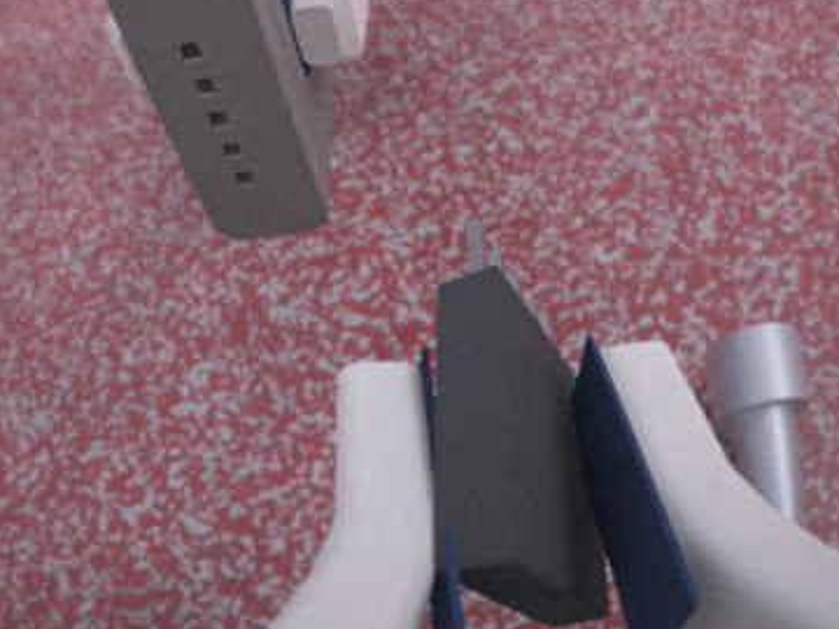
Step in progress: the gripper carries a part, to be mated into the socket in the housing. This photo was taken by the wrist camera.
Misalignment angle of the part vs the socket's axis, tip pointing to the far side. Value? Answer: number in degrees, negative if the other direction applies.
2
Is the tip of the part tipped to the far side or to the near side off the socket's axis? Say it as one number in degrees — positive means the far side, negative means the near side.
2
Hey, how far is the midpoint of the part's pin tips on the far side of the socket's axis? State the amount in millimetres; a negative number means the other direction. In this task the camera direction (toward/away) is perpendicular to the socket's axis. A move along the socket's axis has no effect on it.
9
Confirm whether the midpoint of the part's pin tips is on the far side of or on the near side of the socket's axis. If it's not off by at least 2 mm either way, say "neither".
far side
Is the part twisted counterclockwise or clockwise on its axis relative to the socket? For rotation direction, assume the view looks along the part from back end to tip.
counterclockwise
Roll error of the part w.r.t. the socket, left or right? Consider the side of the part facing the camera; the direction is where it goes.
left
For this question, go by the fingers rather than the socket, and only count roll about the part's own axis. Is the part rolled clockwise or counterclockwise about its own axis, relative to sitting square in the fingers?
counterclockwise
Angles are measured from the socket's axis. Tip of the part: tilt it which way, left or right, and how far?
5° to the left
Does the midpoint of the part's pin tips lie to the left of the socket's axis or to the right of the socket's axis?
right
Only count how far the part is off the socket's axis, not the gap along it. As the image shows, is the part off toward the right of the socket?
Yes
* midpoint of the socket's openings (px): [218, 120]
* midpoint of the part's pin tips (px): [513, 278]
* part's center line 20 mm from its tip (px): [526, 438]
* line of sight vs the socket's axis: 41 deg
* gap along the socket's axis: 18 mm
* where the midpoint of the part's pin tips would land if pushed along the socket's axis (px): [489, 170]
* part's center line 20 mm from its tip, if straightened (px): [544, 439]
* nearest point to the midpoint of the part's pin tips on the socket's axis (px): [195, 230]
